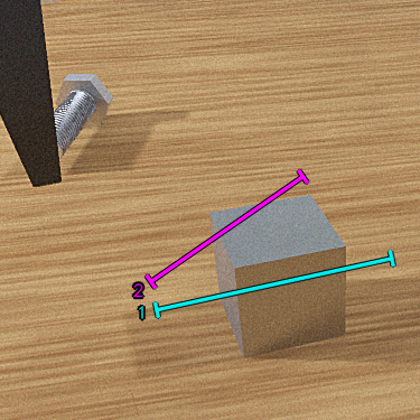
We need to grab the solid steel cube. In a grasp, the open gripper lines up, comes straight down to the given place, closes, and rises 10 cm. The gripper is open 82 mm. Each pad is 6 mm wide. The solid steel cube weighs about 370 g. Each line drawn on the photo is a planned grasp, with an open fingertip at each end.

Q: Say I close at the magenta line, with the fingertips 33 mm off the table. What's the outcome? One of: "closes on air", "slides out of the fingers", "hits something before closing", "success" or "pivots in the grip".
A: slides out of the fingers
